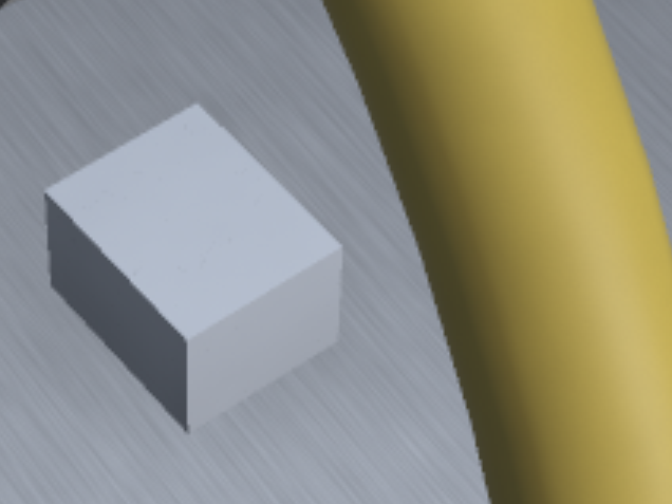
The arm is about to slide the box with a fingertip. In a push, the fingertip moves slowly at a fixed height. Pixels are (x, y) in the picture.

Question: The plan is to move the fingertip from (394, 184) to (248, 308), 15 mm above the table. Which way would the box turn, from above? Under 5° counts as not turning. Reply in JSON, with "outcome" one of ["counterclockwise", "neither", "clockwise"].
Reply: {"outcome": "clockwise"}
